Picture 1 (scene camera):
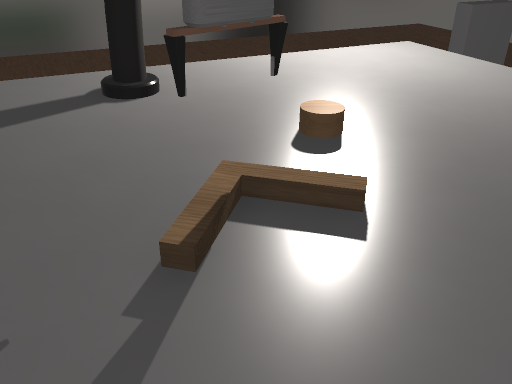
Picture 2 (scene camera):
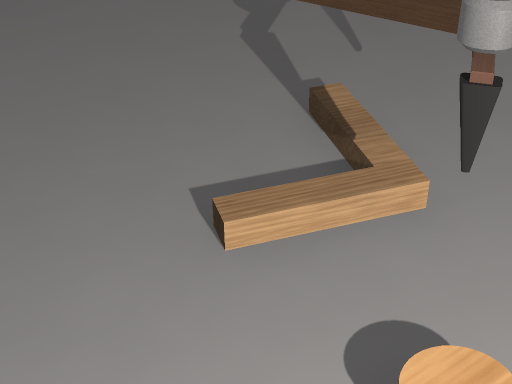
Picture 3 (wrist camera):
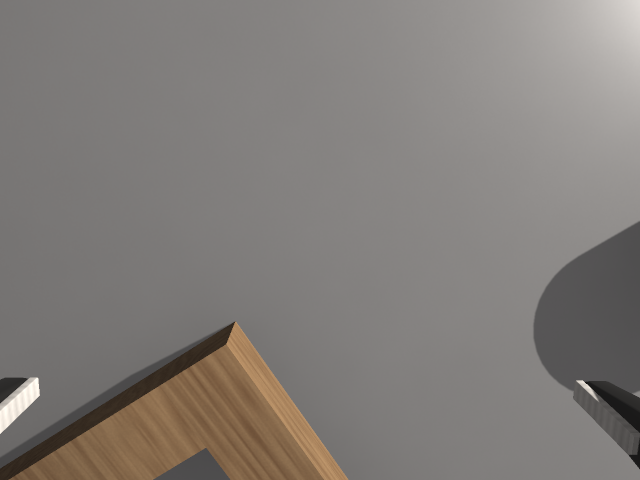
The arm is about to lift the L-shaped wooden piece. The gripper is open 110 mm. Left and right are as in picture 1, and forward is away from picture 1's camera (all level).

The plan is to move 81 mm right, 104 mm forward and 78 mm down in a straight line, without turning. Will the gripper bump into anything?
Yes.
